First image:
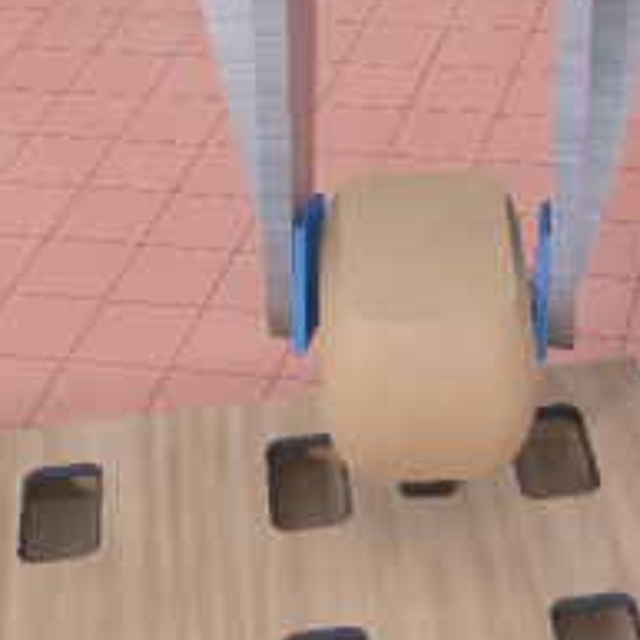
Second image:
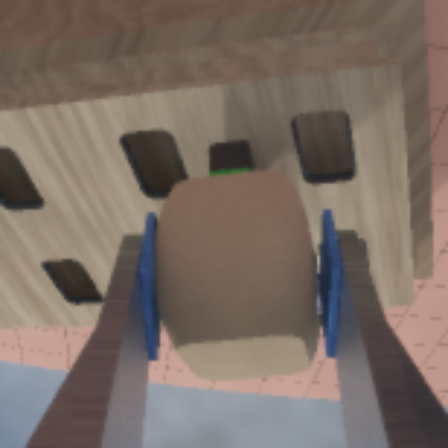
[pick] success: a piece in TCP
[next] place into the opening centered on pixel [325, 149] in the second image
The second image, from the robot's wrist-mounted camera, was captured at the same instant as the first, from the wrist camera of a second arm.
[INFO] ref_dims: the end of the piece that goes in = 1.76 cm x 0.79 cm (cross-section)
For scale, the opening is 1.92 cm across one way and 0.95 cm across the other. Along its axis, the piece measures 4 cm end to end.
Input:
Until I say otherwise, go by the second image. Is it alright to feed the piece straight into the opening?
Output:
No. Swing the piece's rear end 5° left and 12° towards the camera, pivoting on its leading end. Twist it 3° counterclockwise, as seen from its rear end. Shift the piece 17.5 mm right and 2.0 mm towards the camera. Then guide it straight in.
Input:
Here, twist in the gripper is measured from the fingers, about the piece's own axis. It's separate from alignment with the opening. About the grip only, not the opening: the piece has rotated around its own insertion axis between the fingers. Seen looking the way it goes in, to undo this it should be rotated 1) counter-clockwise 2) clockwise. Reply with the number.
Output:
2
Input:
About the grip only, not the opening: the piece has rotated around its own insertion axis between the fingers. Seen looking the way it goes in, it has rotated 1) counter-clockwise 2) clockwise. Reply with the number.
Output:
1
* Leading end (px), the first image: (423, 450)
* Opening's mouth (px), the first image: (551, 450)
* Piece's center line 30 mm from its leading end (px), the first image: (425, 297)
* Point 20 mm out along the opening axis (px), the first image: (546, 331)
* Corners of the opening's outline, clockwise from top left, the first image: (507, 413), (573, 405), (597, 489), (527, 498)
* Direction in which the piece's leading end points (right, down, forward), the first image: [-0.01, 0.69, 0.72]
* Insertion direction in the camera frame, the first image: [0.07, 0.83, 0.56]
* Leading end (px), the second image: (235, 163)
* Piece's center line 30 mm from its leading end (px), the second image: (243, 308)
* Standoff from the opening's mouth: 2.1 mm
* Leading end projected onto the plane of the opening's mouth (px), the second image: (235, 155)
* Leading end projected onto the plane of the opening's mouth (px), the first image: (424, 462)
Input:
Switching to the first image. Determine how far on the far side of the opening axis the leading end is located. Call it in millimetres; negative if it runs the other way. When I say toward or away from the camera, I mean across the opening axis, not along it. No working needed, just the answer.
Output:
-0.7
